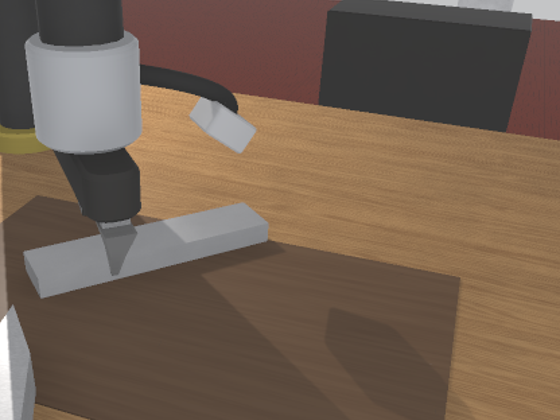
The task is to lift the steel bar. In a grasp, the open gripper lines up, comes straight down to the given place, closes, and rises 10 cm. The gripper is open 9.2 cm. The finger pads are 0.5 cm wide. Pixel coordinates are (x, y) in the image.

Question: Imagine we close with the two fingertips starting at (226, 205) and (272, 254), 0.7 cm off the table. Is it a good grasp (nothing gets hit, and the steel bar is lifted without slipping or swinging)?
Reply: No
